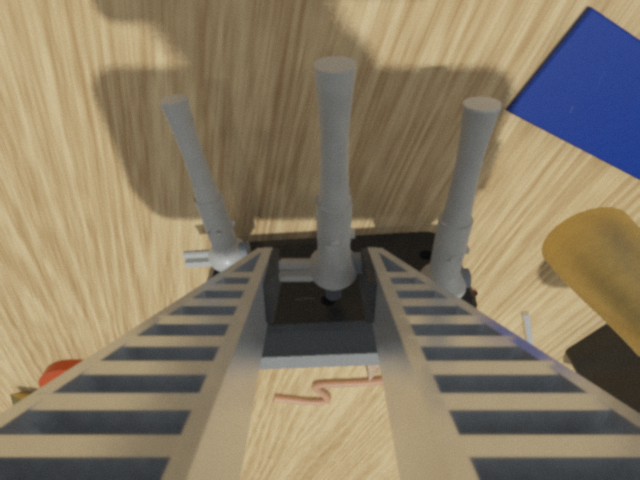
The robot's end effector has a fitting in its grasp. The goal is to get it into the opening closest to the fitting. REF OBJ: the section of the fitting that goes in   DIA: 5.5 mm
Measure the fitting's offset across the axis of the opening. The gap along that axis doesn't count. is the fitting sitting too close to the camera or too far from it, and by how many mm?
too close to the camera, 1.6 mm
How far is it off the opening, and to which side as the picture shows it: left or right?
1.9 mm to the right
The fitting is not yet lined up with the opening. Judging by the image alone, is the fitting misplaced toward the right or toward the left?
Toward the right
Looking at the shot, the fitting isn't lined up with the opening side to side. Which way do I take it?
Left
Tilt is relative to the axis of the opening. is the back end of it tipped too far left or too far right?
right
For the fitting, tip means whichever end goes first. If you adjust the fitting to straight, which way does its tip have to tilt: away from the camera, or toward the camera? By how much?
Toward the camera, 6 degrees
